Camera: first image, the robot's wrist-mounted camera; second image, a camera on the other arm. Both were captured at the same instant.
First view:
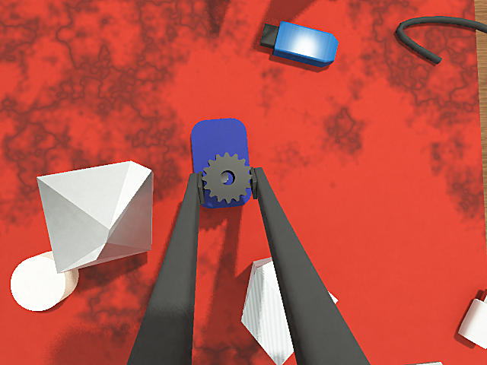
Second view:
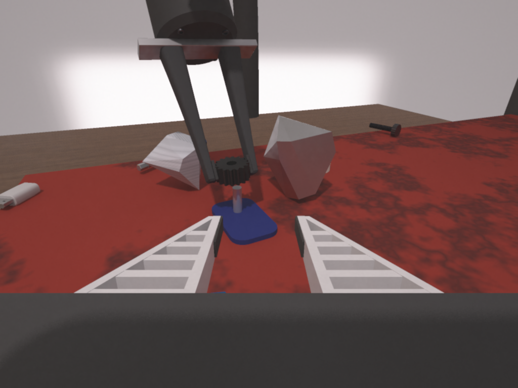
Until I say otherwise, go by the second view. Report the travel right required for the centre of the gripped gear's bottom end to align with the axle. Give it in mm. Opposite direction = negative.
+2.8
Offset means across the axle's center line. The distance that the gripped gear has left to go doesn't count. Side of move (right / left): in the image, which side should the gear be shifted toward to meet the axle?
Right
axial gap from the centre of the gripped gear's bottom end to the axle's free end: 7.5 mm
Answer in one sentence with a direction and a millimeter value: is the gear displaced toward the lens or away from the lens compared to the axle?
It is displaced 1.0 mm away from the lens.
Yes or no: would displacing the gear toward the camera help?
Yes
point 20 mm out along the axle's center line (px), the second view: (236, 163)
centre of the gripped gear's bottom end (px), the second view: (233, 178)
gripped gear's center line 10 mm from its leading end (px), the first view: (227, 178)
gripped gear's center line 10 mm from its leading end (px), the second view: (231, 166)
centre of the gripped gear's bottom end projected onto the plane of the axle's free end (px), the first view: (226, 179)
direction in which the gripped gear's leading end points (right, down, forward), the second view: [0.04, 0.86, 0.50]
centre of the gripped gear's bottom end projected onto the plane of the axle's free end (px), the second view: (233, 187)
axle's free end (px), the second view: (237, 187)
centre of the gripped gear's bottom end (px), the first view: (226, 179)
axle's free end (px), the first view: (222, 176)
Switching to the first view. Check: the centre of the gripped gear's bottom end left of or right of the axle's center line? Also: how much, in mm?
right, 2.4 mm
